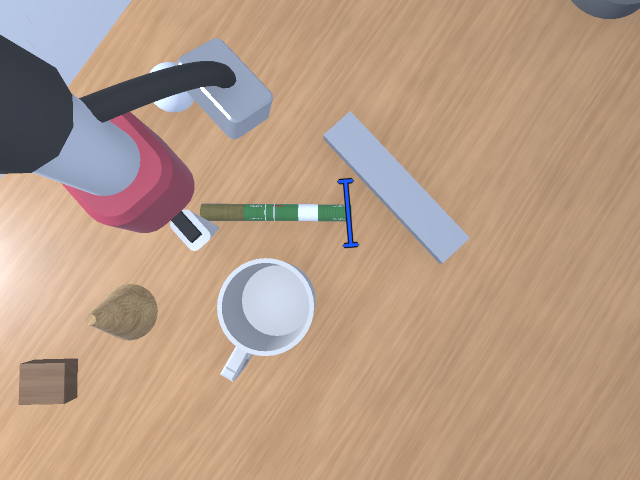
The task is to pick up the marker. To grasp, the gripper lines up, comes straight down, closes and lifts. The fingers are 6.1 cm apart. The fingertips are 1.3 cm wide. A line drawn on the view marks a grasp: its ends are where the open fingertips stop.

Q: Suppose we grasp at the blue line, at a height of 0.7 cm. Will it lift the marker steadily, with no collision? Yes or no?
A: Yes
